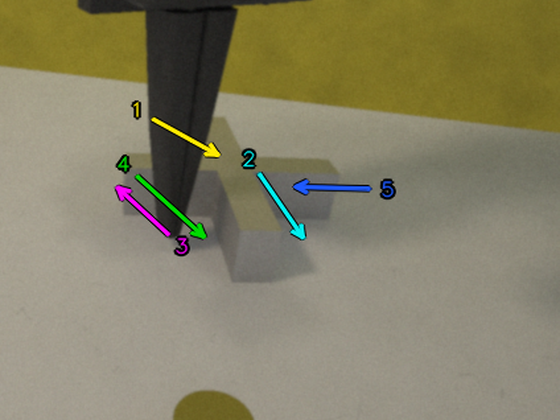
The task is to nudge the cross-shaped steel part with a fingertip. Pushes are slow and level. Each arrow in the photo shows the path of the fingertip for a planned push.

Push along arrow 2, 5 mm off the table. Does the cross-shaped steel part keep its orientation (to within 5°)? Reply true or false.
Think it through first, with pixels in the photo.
The push goes from [259, 174] to [302, 237].
In the photo, it goes mostly down.
The center of mass is at [227, 186]. Projected to the push's height, it's at [225, 200].
The push's line passes right of the center of mass.
Pushing down, right of the center of mass, turns it clockwise.
Answer: false
